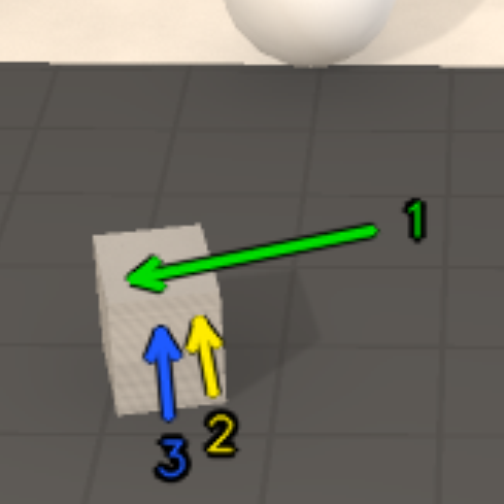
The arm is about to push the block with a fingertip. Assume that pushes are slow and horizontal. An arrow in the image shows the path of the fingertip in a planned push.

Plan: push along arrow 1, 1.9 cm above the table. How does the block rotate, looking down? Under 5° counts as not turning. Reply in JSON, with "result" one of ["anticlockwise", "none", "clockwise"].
{"result": "anticlockwise"}
